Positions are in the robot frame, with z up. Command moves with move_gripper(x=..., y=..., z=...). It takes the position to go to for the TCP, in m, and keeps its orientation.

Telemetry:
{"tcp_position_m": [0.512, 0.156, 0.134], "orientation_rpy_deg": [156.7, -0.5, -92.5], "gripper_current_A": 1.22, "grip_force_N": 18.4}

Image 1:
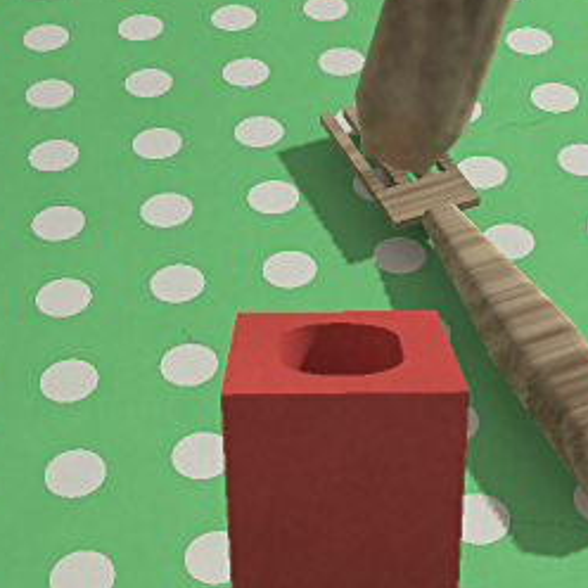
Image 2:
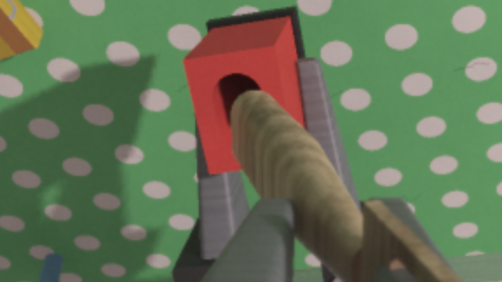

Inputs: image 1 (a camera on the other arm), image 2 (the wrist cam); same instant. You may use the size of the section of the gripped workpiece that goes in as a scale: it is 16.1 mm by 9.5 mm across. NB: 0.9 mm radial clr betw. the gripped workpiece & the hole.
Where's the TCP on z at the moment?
0.134 m
